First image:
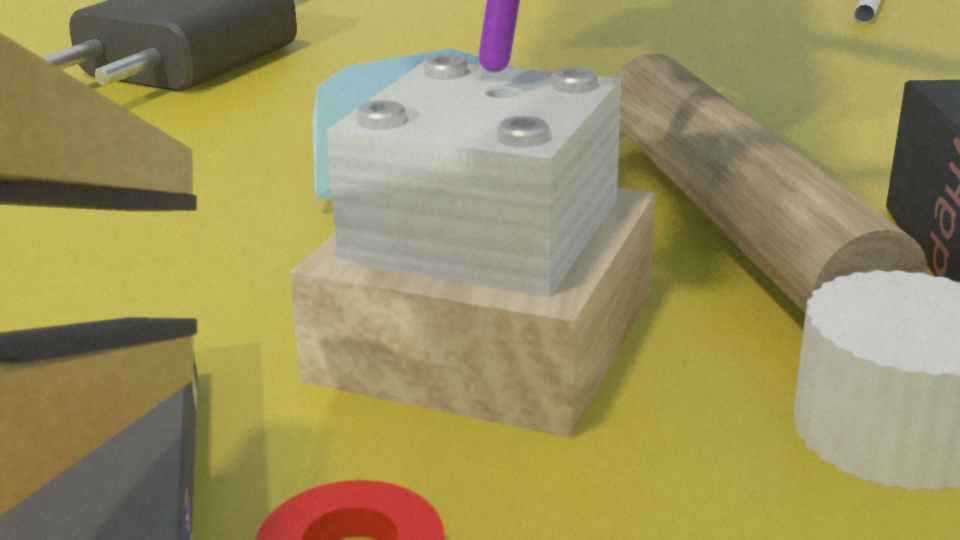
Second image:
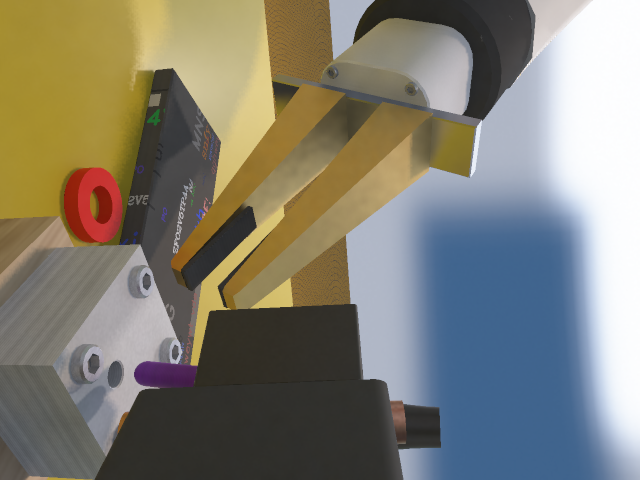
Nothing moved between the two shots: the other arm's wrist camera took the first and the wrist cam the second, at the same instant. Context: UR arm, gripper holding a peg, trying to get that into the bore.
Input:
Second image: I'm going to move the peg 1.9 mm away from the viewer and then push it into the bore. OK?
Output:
Not yet. That move goes the wrong way. Swing the peg's rear end 4.1° toward the top of the picture and 12.2° away from the viewer, pivoting on its tip. Shift the peg 1.9 mm toward the viewer. Then guide it straight in.
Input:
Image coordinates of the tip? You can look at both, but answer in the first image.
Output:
(491, 72)
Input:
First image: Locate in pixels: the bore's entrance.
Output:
(503, 92)
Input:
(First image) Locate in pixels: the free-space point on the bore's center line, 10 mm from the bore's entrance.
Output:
(502, 23)
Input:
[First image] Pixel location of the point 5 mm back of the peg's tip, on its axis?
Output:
(497, 36)
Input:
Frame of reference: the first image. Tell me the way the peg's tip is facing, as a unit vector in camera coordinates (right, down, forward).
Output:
[-0.15, 0.93, 0.32]
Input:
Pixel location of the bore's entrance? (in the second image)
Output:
(116, 374)
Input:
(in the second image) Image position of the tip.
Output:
(137, 372)
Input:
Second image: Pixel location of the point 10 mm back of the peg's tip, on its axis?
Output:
(179, 377)
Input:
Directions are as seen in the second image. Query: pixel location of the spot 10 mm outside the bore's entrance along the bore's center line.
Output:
(165, 375)
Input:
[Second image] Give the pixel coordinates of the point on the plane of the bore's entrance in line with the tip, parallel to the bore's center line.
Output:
(121, 372)
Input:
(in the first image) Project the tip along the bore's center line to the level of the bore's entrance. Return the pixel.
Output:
(492, 94)
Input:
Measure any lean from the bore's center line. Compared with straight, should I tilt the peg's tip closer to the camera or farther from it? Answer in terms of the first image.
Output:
Farther from the camera.
